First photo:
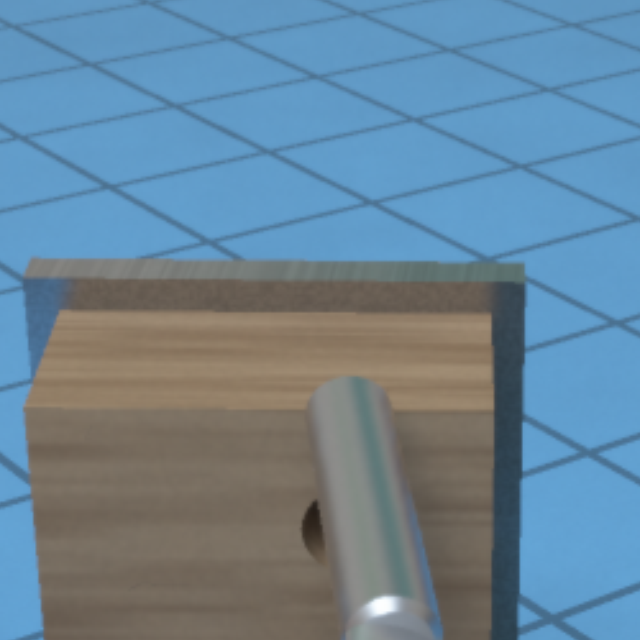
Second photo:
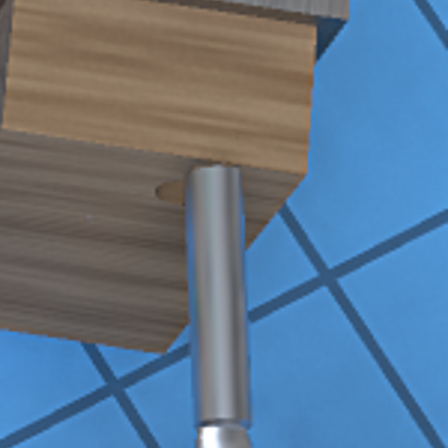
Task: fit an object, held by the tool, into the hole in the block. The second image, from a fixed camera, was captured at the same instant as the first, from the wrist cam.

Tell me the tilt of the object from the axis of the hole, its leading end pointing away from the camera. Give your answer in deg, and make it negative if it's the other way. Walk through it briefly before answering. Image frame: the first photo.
Leading end at [348, 410]
20 mm back along its center line: [374, 548]
If it were straight, that would be at [336, 531]
The difference has a component of 15.5 px away from the camera
At about 12.58 px/mm, that's 15.5 / 12.58 = 1.2 mm
Its tail end leans asin(1.2 / 20) = 3° that way, so its leading end points towards the camera
Final answer: -3
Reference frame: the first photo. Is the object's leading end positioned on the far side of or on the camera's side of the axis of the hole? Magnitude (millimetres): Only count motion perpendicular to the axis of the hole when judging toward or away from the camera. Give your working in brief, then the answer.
The first photo: leading end at [348, 410], hole at [348, 530]
The second photo: leading end at [212, 169], hole at [186, 193]
Let g be the gap along the axis, d the offset away from the first photo's camera, and s the offset to the right in the first photo
s ≈ -0.9 mm
In the first photo it looks -9.2 mm out along the axis: 0.47 g + 0.88 d = -9.2
In the second photo it looks -3.0 mm out along the axis: 0.92 g + 0.38 d + 0.13 s = -3.0
Solving: g = 1.5 mm, d = -11.3 mm
Final answer: camera's side, 11.3 mm
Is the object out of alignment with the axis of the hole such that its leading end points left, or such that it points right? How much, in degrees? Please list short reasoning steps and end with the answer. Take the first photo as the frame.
Leading end at [348, 410]
20 mm back along its center line: [374, 548]
If it were straight, that would be at [336, 531]
The difference has a component of 39.3 px right
At about 14.28 px/mm, that's 39.3 / 14.28 = 2.8 mm
Its tail end leans asin(2.8 / 20) = 8° that way, so its leading end points left
Final answer: left, 8 degrees
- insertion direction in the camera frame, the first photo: [-0.02, -0.48, 0.87]
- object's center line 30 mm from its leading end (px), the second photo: [222, 414]
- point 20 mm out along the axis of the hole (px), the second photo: [174, 346]
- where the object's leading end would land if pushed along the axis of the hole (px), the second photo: [213, 158]
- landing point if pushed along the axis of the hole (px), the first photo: [348, 402]
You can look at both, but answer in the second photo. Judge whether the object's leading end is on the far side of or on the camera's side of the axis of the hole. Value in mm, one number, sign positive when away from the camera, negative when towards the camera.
-10.9
